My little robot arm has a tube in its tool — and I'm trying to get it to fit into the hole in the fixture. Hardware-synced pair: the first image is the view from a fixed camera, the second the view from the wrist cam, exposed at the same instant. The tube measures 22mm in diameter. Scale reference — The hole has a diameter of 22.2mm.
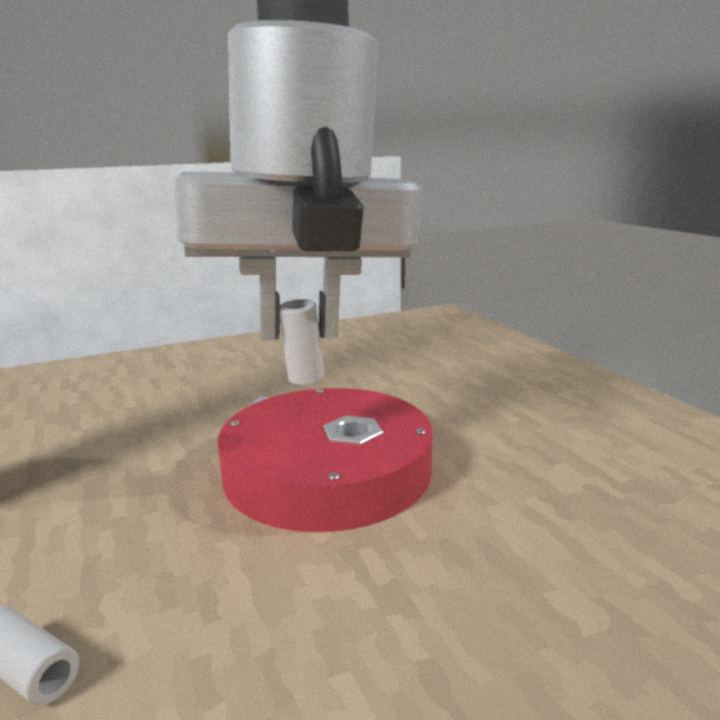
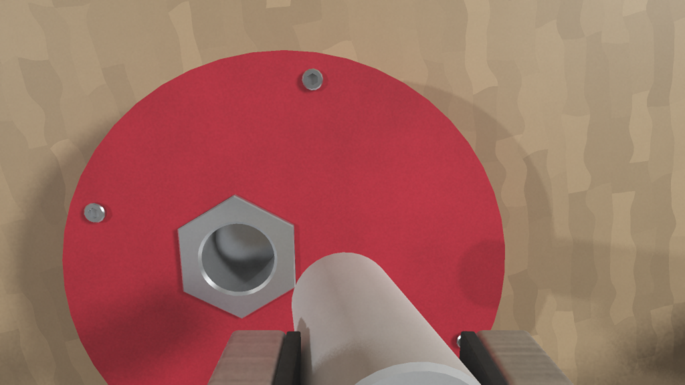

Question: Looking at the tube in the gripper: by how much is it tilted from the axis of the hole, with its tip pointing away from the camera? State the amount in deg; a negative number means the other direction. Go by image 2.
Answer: +5
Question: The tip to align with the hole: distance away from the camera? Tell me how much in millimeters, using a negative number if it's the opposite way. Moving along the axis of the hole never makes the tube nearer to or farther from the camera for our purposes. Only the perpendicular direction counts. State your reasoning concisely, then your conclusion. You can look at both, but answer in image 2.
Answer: Image 2: tip at (343, 302), hole at (237, 259)
Image 1: tip at (306, 375), hole at (352, 428)
Let g be the gap along the axis, d the offset away from image 2's camera, and s the offset to the right in image 2
s ≈ 27.7 mm
In image 2 it looks -0.1 mm out along the axis: 0.37 g + 0.89 d - 0.25 s = -0.1
In image 1 it looks 32.4 mm out along the axis: 0.89 g + 0.45 d - 0.02 s = 32.4
Solving: g = 42.0 mm, d = -9.8 mm
Answer: +9.8
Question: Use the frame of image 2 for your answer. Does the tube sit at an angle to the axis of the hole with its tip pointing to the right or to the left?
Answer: Left
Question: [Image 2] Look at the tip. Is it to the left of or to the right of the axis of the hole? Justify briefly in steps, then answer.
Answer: Tip at (343, 302), hole at (237, 259)
Gap along the axis ≈ 41.8 mm
Pushed straight in, it lands at (332, 241)
Its miss has a component of 90.5 px to the right
Scale that way ≈ 3.26 px/mm
Offset = 90.5 / 3.26 = 27.8 mm
Answer: Right
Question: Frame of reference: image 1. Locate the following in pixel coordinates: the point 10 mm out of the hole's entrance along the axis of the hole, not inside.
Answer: (352, 414)
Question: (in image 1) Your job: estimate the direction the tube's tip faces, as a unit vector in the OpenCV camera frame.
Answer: [0.08, 0.90, 0.43]
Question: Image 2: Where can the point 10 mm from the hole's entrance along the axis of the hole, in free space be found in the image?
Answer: (232, 271)
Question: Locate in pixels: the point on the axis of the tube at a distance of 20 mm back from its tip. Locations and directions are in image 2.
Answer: (362, 347)
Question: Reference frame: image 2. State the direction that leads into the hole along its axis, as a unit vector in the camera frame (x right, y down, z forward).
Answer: [-0.07, -0.20, 0.98]
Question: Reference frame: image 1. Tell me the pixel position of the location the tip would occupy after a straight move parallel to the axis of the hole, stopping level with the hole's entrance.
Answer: (309, 437)
